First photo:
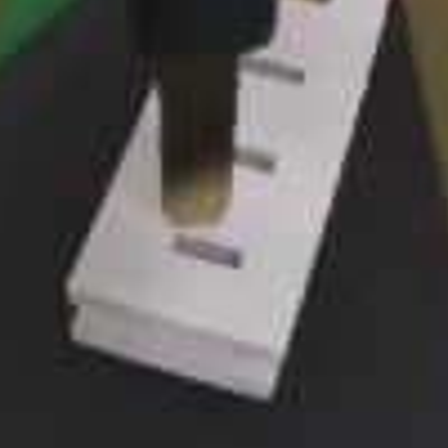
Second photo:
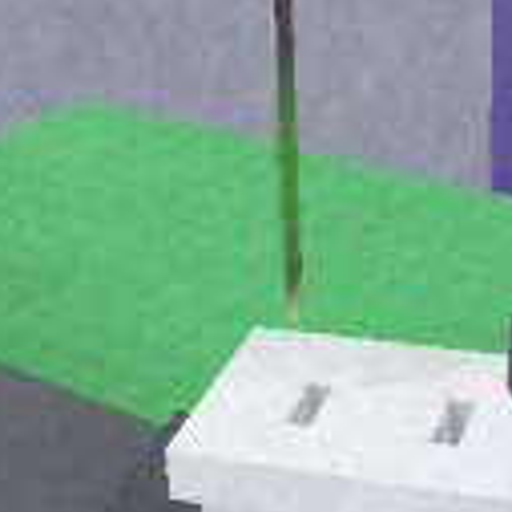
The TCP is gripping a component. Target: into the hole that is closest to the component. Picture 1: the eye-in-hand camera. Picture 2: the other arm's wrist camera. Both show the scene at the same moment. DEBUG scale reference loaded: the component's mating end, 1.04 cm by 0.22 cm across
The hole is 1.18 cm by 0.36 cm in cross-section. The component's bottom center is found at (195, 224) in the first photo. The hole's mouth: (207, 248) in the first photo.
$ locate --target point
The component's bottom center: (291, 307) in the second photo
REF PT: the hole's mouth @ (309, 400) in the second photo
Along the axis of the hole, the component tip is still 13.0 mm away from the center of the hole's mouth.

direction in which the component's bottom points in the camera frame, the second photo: [0.06, 0.93, 0.37]
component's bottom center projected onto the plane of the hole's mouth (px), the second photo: (296, 392)
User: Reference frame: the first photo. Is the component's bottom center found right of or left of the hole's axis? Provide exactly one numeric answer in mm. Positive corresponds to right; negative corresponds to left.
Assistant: -2
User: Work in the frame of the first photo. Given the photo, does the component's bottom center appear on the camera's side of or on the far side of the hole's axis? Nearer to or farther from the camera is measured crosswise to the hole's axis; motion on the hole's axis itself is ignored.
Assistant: camera's side
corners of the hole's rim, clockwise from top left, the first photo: (176, 229), (244, 249), (238, 267), (169, 247)
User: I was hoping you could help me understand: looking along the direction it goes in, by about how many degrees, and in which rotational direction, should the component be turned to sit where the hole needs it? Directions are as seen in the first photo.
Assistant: 23° clockwise
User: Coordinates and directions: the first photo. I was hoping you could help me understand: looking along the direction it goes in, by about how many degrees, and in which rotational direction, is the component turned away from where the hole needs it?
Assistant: 23° counterclockwise
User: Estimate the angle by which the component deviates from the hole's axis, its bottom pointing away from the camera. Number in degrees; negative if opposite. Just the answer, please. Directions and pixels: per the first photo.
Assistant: 0
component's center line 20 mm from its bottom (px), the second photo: (286, 168)
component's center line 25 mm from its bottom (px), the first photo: (196, 145)
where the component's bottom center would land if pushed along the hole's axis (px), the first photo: (192, 258)
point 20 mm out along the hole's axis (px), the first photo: (212, 194)
